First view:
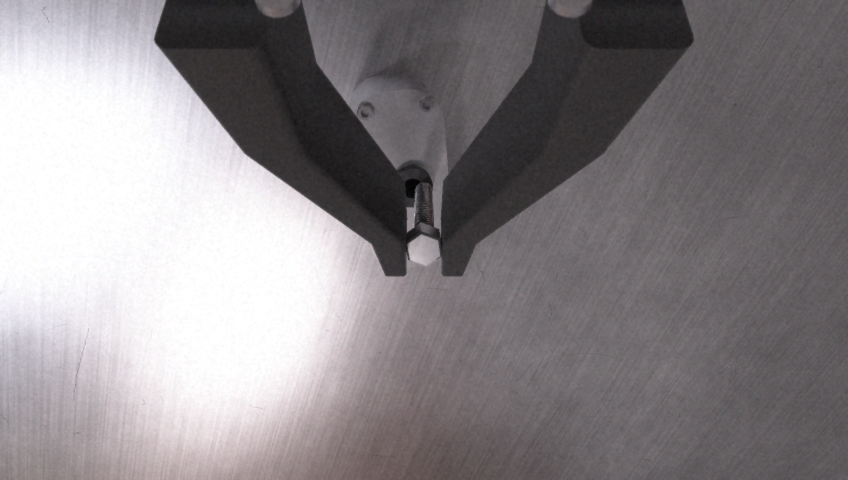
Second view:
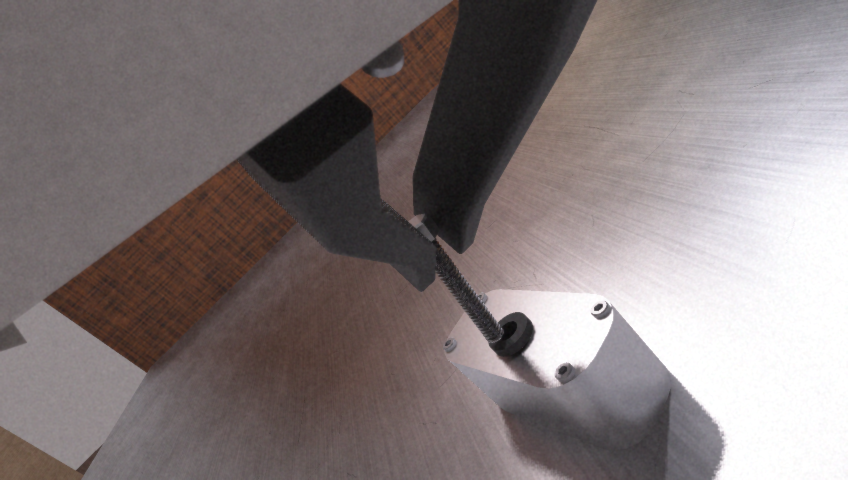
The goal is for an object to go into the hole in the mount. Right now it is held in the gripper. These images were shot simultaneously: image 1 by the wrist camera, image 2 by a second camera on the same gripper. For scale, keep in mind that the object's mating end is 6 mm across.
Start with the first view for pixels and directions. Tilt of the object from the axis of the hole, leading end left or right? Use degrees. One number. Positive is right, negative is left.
7
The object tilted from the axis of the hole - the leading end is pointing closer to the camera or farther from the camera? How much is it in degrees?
Farther, 3°
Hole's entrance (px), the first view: (412, 188)
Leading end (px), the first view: (423, 190)
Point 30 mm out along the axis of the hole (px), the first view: (424, 227)
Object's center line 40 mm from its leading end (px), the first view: (423, 244)
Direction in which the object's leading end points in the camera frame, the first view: [0.00, -0.45, 0.89]
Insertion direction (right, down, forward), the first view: [-0.14, -0.46, 0.88]
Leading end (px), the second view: (496, 336)
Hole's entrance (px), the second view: (507, 330)
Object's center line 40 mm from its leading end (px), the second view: (418, 232)
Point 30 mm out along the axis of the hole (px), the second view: (441, 265)
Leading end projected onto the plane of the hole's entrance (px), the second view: (500, 340)
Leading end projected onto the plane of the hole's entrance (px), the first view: (423, 187)
